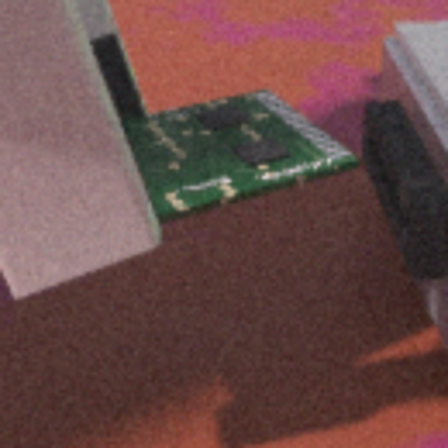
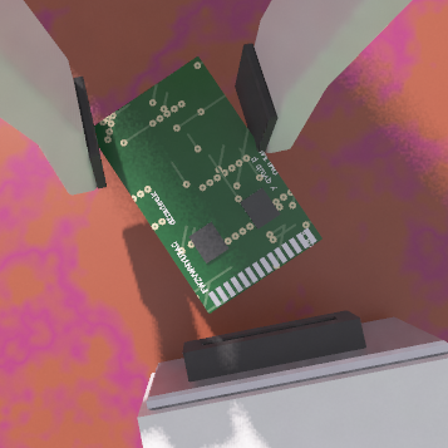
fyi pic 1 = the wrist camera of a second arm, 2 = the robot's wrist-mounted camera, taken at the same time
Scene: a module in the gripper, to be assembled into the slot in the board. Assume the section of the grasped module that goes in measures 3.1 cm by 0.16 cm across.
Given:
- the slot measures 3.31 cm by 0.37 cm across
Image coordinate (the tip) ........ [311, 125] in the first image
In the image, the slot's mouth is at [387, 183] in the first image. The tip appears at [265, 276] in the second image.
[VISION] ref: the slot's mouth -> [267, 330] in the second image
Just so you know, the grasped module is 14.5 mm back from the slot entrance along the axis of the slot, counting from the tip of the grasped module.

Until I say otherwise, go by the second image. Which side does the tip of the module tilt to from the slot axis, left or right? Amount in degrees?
right, 22°
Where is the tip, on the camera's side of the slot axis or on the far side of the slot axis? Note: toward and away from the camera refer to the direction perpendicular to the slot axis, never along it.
camera's side
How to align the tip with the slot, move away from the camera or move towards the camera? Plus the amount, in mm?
away, 12.5 mm
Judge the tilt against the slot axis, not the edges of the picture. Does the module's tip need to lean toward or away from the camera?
It needs to lean toward the camera.
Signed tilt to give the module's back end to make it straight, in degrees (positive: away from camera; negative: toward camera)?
+3°
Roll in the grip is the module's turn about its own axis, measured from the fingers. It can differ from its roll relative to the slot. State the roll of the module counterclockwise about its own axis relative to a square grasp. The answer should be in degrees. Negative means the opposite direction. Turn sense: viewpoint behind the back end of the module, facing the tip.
-7
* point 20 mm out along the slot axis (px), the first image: [279, 192]
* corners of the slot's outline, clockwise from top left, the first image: [368, 132], [410, 224], [408, 243], [367, 149]
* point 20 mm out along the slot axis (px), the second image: [250, 251]
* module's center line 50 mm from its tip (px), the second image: [144, 96]
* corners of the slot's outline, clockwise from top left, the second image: [202, 342], [332, 316], [335, 319], [202, 345]
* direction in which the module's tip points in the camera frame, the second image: [0.55, 0.83, -0.06]
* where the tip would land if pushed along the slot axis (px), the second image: [279, 339]
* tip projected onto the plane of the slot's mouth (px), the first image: [390, 120]
